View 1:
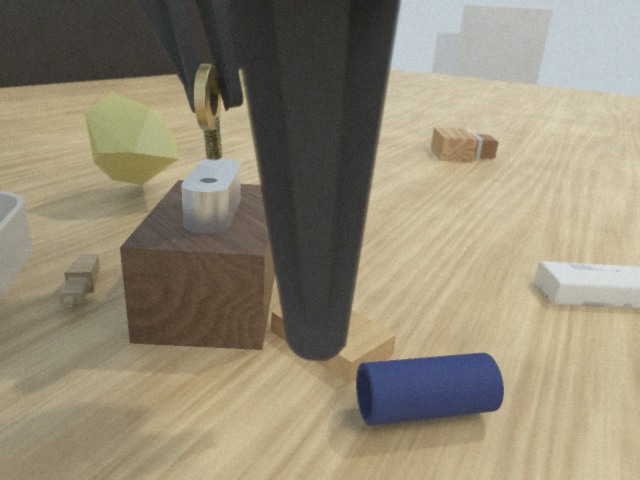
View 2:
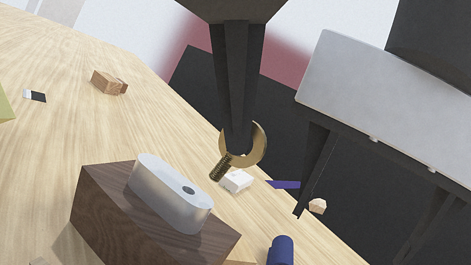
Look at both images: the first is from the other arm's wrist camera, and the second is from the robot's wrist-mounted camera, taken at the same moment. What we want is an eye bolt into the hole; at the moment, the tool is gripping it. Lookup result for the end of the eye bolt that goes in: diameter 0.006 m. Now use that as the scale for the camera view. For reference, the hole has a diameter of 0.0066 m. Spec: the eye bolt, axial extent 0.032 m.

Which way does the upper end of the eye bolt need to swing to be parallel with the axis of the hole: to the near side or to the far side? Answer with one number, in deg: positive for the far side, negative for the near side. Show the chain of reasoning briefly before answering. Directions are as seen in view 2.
If it were straight, the eye bolt would be seen about 68° from end-on
It's seen about 63° from end-on
Its upper end leans 68 - 63 = 5° to the near side, so its tip points to the far side
Answer: 5
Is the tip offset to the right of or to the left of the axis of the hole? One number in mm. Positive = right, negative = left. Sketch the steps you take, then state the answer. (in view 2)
Tip at (213, 178), hole at (188, 190)
Gap along the axis ≈ 10.7 mm
Pushed straight in, it lands at (203, 197)
Its miss has a component of 16.3 px right
Scale that way ≈ 2.18 px/mm
Offset = 16.3 / 2.18 = 7.5 mm
Answer: 7.5
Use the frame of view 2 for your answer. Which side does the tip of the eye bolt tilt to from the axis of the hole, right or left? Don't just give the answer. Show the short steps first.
Tip at (213, 178)
30 mm back along its center line: (255, 127)
If it were straight, that would be at (245, 119)
The difference has a component of 12.0 px right
At about 2.41 px/mm, that's 12.0 / 2.41 = 5.0 mm
Its upper end leans asin(5.0 / 30) = 10° that way, so its tip points left
Answer: Left
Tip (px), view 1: (214, 157)
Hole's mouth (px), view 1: (208, 180)
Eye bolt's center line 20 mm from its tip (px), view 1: (208, 101)
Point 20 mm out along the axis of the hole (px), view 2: (207, 153)
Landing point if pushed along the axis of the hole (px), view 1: (215, 186)
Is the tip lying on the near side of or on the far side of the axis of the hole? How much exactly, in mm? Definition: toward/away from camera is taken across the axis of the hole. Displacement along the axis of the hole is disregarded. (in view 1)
7.2 mm to the near side
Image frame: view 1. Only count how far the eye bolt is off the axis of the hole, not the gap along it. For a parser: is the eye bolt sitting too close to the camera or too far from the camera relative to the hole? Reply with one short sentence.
It is too close to the camera.
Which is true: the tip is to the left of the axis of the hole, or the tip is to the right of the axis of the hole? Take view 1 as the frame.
Right
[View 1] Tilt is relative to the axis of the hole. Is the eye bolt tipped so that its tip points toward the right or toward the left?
Its tip points toward the right.
